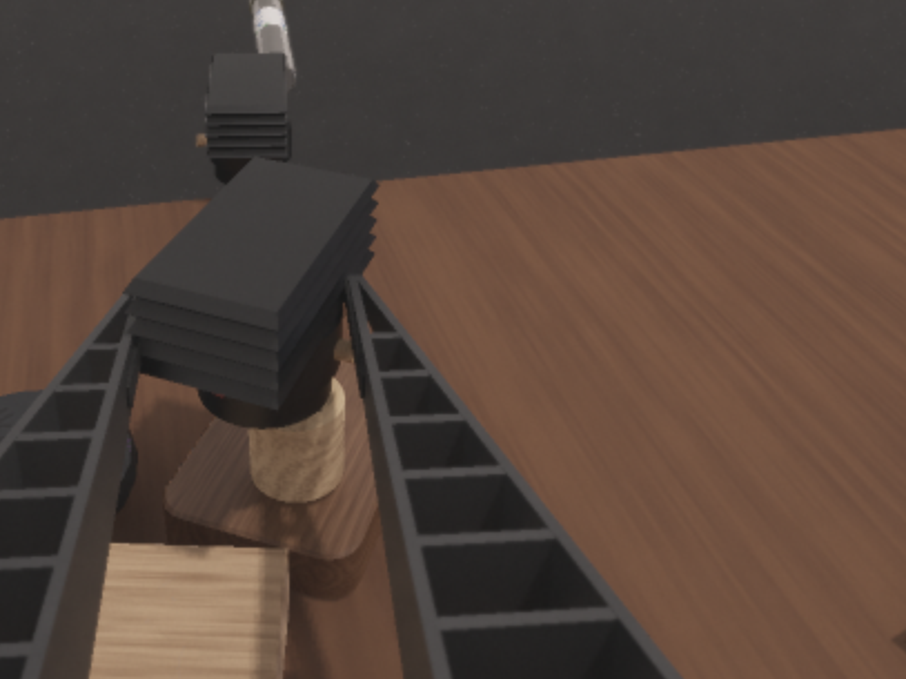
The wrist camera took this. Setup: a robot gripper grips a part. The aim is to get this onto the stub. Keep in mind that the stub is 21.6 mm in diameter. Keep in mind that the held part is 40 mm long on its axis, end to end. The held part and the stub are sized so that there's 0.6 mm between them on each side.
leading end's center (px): [264, 384]
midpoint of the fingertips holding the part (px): [248, 289]
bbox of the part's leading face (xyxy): [197, 343, 331, 430]
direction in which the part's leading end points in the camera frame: [-0.04, 0.85, 0.52]
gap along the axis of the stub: 2 mm
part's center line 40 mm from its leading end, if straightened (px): [258, 225]
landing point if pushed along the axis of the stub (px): [265, 392]
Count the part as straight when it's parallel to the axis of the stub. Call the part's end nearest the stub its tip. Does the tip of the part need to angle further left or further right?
Further right
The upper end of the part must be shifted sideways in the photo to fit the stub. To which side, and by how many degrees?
Left, 1.7°
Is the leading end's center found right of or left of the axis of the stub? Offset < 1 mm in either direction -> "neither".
left
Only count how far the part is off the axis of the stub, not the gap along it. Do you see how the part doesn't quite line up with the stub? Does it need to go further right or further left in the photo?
It needs to go further right.
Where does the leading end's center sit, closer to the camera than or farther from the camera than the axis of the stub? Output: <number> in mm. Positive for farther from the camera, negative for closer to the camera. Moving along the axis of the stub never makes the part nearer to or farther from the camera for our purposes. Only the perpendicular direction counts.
0
